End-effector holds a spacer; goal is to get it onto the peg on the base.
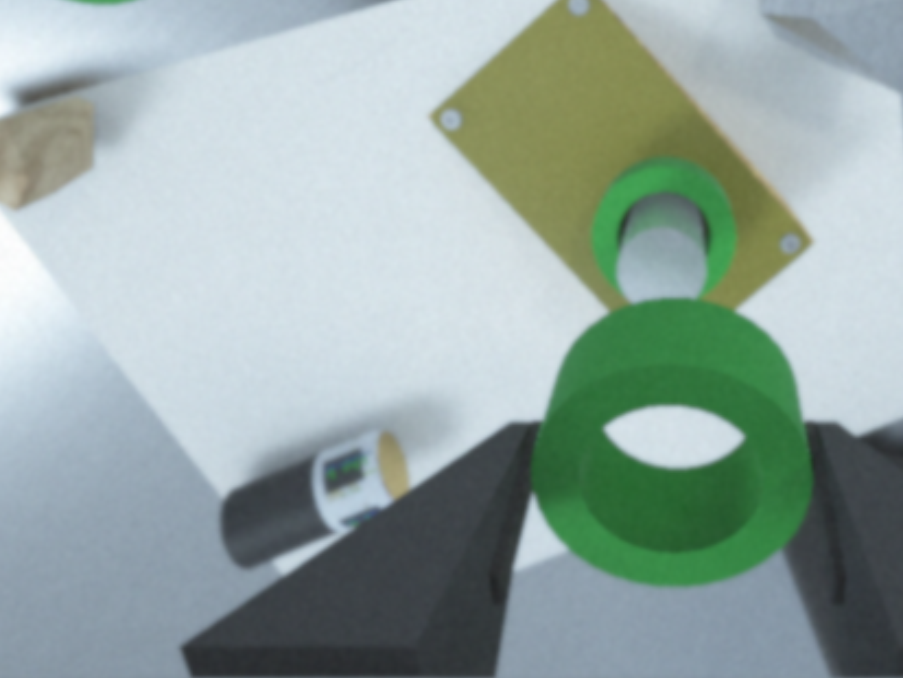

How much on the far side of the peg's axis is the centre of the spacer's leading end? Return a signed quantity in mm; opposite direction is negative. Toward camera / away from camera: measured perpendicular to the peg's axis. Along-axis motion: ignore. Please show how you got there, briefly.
Leading end at (676, 403), peg at (661, 271)
Gap along the axis ≈ 57.5 mm
Pushed straight on, it lands at (677, 284)
Its miss has a component of 12.8 px away from the camera
Scale that way ≈ 4.09 px/mm
Offset = 12.8 / 4.09 = 3.1 mm
Answer: 3.1

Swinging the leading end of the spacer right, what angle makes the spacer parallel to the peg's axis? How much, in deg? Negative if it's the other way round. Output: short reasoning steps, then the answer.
Leading end at (676, 403)
10 mm back along its center line: (673, 447)
If it were straight, that would be at (676, 435)
The difference has a component of 2.1 px left
At about 6.73 px/mm, that's 2.1 / 6.73 = 0.3 mm
Its rear end leans asin(0.3 / 10) = 2° that way, so its leading end points right
Answer: -2

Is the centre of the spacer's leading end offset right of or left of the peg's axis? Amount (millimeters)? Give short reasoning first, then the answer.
Leading end at (676, 403), peg at (661, 271)
Gap along the axis ≈ 57.5 mm
Pushed straight on, it lands at (677, 284)
Its miss has a component of 16.0 px right
Scale that way ≈ 4.25 px/mm
Offset = 16.0 / 4.25 = 3.8 mm
Answer: Right, 3.8 mm

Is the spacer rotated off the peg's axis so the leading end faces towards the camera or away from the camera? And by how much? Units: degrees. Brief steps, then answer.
Leading end at (676, 403)
10 mm back along its center line: (673, 447)
If it were straight, that would be at (676, 435)
The difference has a component of 12.2 px away from the camera
At about 6.27 px/mm, that's 12.2 / 6.27 = 1.9 mm
Its rear end leans asin(1.9 / 10) = 11° that way, so its leading end points towards the camera
Answer: Towards, 11°
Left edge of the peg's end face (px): (617, 269)
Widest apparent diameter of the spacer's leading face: 244 px
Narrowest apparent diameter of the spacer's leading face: 201 px
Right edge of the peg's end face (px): (705, 272)
